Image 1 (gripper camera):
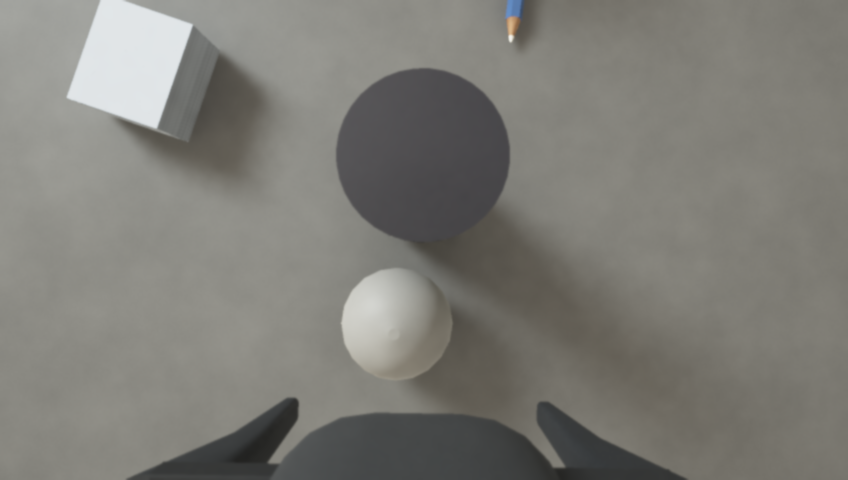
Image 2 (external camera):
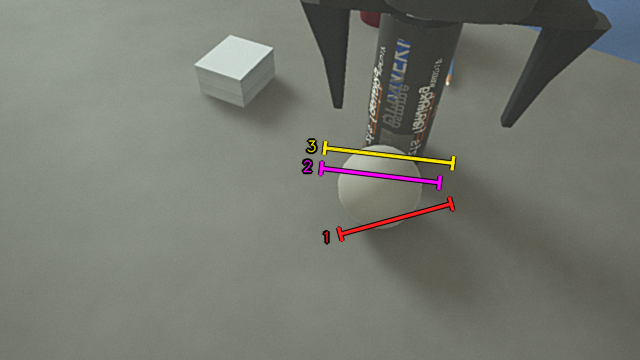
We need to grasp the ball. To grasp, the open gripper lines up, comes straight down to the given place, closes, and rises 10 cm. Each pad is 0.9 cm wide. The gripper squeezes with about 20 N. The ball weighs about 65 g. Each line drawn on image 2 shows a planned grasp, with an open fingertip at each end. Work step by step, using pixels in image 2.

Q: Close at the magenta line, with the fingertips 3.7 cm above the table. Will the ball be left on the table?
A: Open fingertips: (321, 168) and (439, 182)
Way in: clear.
The fingers overlap it by 2.3 cm from their tips.
Width at the pads: 5.6 cm
Once gripped, the pads press on it about 15° from head-on.
Weight: about 65 g
Center of mass: (379, 186), 0.4 cm horizontally from the middle of where it's gripped
The pads can hold that.
Answer: No
